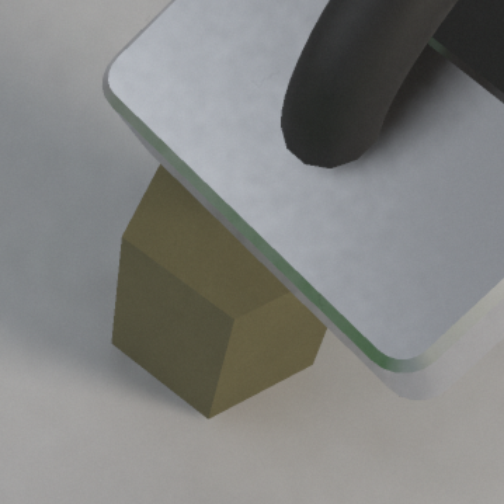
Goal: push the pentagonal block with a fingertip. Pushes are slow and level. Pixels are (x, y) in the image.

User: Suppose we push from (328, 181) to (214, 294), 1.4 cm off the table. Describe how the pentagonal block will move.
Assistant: It slides along with almost no turn.
